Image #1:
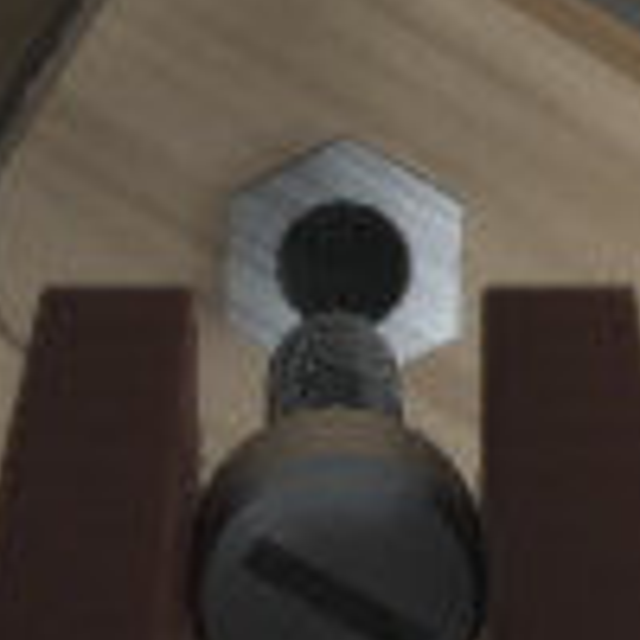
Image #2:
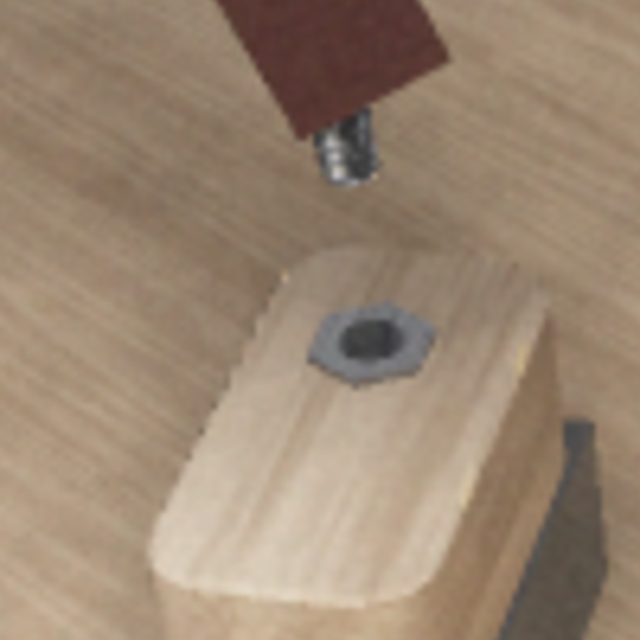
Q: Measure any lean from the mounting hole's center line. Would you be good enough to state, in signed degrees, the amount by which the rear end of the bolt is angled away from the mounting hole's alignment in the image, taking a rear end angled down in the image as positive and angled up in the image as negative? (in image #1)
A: +3.1°
